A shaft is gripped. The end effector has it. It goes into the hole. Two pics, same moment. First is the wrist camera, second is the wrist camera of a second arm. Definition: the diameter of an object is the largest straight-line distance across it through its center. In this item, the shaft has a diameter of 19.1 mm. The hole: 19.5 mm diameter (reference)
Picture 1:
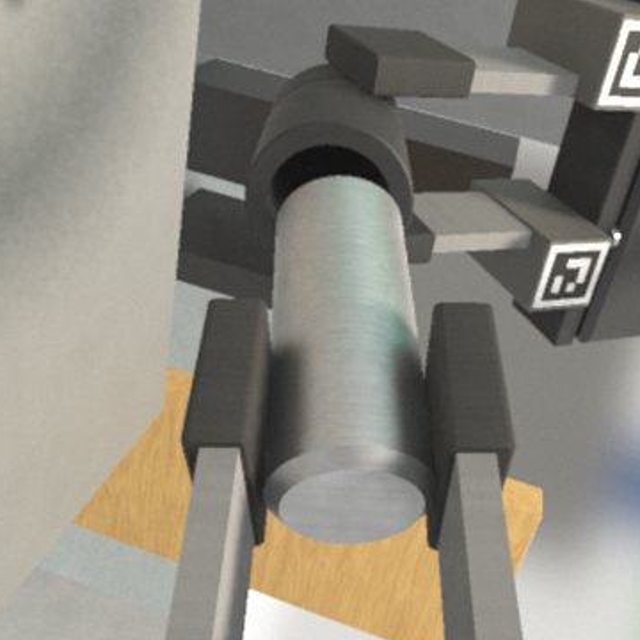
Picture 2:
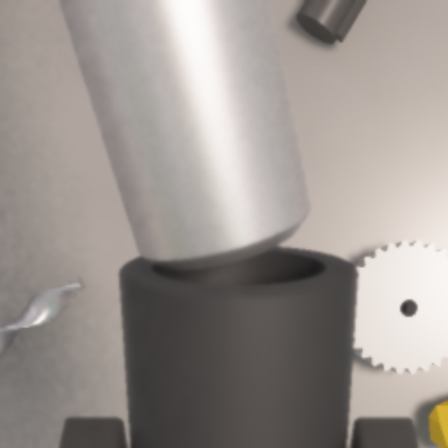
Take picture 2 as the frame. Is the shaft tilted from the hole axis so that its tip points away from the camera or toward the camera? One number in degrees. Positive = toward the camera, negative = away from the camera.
-5
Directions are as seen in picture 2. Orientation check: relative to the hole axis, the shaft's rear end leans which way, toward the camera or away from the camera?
toward
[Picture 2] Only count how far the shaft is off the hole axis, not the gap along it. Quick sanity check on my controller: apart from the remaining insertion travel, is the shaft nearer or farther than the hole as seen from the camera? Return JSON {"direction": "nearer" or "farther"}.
{"direction": "nearer"}
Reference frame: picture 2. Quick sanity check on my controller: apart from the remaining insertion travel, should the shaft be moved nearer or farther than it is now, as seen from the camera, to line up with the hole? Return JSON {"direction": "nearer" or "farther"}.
{"direction": "farther"}
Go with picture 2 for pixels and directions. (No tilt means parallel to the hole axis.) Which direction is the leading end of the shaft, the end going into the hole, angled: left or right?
right
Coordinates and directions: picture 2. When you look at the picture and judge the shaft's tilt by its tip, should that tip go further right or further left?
The tip should go further left.
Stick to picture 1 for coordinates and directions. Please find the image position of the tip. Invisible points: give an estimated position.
(338, 220)
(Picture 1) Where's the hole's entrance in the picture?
(328, 204)
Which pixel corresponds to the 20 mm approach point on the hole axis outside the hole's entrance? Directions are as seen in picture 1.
(323, 264)
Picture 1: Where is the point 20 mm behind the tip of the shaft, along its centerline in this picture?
(343, 314)
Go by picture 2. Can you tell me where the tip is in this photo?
(227, 242)
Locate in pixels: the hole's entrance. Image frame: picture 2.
(238, 265)
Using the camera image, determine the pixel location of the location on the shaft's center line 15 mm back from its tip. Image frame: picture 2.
(190, 96)
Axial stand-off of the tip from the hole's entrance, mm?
3 mm
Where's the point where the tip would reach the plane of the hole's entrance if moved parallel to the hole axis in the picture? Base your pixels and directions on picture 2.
(227, 269)
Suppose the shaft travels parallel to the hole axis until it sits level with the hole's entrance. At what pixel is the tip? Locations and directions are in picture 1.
(339, 212)
